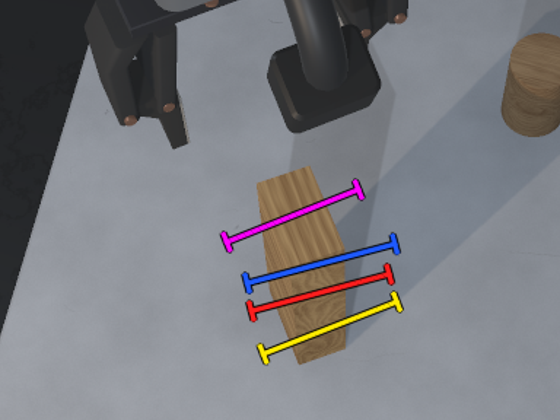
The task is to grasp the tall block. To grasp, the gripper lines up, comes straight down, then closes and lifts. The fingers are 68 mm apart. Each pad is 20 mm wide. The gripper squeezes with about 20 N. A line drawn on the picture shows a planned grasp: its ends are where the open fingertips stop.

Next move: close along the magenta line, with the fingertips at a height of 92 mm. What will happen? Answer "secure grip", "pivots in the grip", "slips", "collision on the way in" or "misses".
secure grip
